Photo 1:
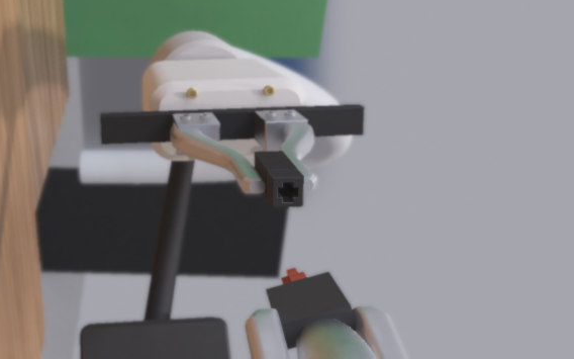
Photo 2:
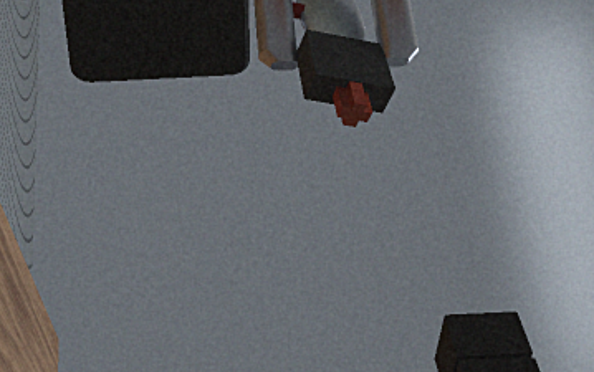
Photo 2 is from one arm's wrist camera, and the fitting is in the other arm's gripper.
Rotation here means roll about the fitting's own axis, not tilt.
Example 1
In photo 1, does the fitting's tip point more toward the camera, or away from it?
away

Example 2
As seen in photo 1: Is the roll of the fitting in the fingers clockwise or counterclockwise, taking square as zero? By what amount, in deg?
counterclockwise, 16 degrees
